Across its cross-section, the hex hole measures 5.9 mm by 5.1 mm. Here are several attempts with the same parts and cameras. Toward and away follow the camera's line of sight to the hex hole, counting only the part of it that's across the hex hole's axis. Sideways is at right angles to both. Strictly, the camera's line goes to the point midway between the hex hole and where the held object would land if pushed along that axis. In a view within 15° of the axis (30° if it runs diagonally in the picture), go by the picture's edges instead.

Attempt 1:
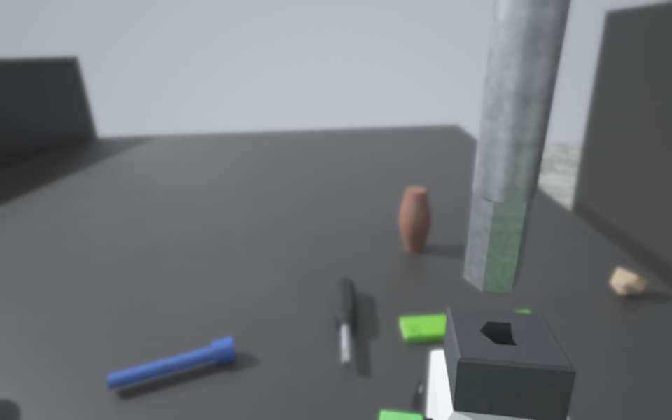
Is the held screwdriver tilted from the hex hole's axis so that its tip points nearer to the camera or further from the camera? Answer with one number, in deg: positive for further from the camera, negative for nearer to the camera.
7
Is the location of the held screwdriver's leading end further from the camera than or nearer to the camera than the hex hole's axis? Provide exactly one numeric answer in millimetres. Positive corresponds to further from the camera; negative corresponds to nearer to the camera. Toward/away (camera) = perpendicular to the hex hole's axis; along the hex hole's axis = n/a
-9.2
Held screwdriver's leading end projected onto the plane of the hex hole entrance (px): (480, 373)

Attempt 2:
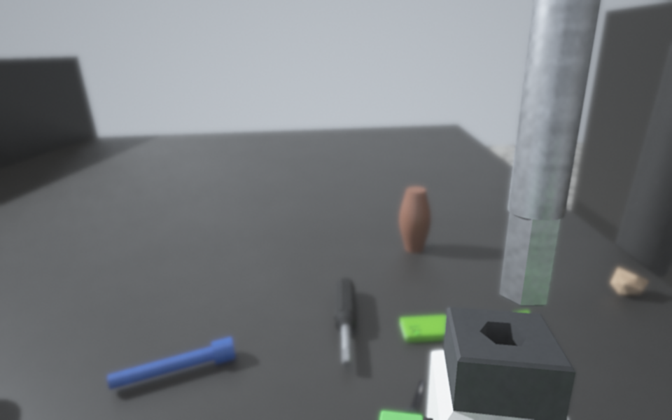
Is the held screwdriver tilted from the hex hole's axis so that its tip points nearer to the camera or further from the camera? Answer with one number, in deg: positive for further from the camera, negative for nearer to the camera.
0
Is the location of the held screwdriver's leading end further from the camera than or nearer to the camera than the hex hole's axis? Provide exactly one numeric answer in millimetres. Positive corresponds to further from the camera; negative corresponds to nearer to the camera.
-4.4
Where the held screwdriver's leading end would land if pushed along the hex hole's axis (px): (514, 356)

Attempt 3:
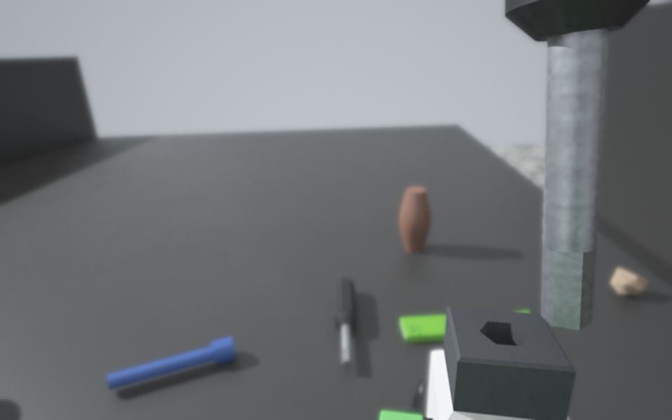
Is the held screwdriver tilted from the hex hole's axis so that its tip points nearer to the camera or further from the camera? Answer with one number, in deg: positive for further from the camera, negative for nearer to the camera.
-1
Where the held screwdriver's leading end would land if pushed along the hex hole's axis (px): (562, 339)
